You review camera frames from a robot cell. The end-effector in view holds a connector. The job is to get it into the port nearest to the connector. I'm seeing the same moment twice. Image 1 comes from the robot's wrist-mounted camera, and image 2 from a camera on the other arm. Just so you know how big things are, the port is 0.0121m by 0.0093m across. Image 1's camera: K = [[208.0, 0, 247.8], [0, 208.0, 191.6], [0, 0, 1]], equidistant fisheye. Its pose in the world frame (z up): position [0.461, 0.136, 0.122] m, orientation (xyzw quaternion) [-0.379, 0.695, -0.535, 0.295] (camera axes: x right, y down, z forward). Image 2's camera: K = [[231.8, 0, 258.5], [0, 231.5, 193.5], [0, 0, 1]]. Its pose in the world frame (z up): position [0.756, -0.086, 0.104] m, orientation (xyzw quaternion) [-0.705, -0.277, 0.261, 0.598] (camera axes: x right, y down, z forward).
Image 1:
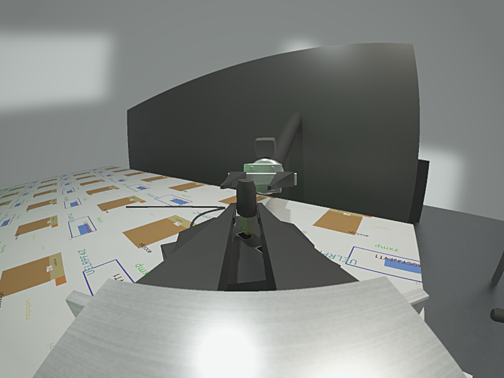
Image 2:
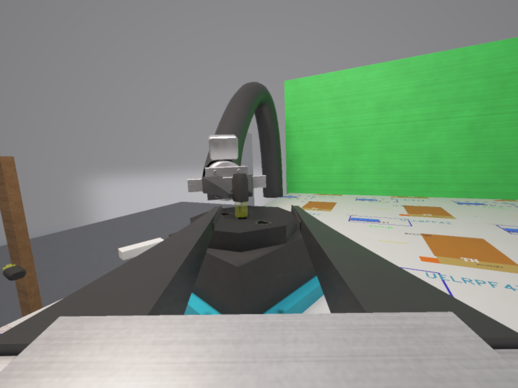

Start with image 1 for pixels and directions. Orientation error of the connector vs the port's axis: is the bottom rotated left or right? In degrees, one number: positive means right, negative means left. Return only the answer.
1

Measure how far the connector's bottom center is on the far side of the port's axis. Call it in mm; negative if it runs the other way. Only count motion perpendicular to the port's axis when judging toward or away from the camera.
2.1

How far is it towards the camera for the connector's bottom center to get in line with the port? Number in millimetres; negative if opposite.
2.1

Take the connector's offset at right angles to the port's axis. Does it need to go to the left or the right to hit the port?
left

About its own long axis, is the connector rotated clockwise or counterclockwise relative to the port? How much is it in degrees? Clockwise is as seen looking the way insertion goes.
Unclear from this view: somewhere between 22° clockwise and 11° counterclockwise. I'd look again from closer, or from another side.
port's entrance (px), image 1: [244, 235]
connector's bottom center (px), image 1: [246, 231]
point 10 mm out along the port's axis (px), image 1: [244, 224]
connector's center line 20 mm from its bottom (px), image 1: [246, 208]
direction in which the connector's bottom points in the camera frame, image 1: [0.02, 0.97, 0.26]
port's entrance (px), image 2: [243, 217]
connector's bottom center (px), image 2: [241, 216]
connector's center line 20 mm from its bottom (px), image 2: [240, 195]
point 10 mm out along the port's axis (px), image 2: [242, 208]
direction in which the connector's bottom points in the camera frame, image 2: [0.02, 0.99, 0.14]
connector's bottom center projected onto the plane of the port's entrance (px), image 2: [241, 218]
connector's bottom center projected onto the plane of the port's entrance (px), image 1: [246, 234]
